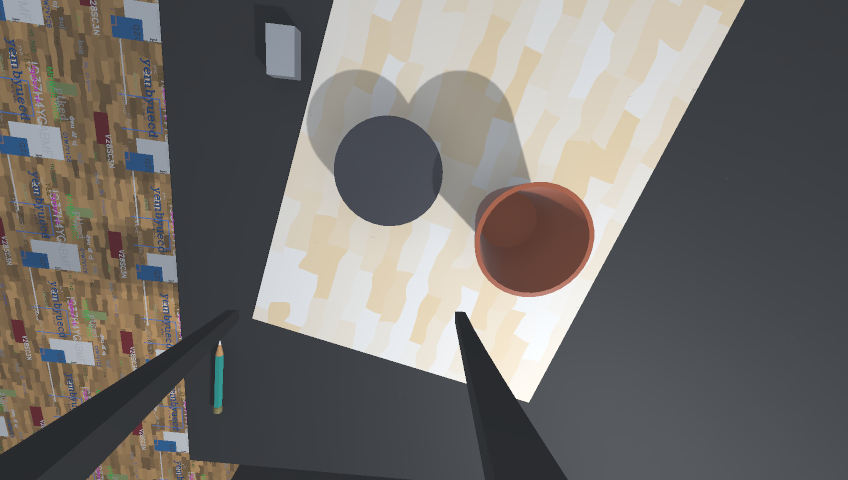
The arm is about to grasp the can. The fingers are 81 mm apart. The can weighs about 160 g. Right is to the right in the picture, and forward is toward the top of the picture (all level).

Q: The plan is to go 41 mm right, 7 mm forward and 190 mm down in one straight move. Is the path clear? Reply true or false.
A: false
